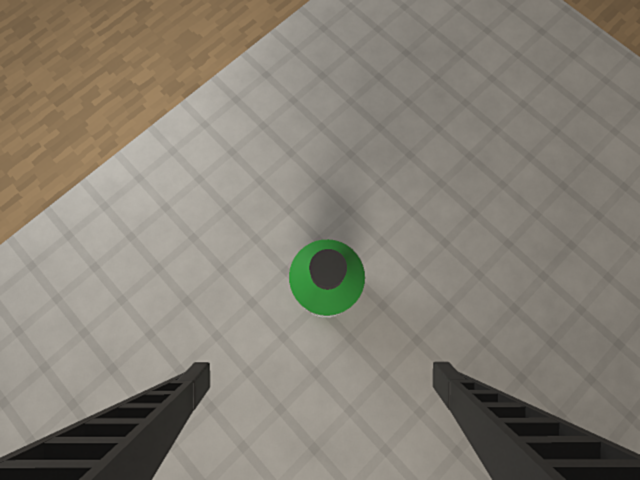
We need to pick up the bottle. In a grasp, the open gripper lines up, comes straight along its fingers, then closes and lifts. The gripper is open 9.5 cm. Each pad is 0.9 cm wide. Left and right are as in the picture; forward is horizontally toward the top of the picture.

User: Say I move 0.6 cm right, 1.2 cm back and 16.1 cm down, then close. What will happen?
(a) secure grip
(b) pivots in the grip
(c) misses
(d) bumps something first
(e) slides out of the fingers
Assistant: c

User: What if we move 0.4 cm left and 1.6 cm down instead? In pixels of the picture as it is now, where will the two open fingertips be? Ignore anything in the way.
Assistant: (211, 370) and (413, 370)

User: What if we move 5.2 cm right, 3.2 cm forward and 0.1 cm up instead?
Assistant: (330, 298) and (544, 298)

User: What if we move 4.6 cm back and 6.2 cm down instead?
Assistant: (237, 445) and (405, 445)

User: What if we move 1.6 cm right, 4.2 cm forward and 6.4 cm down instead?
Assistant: (270, 290) and (422, 289)
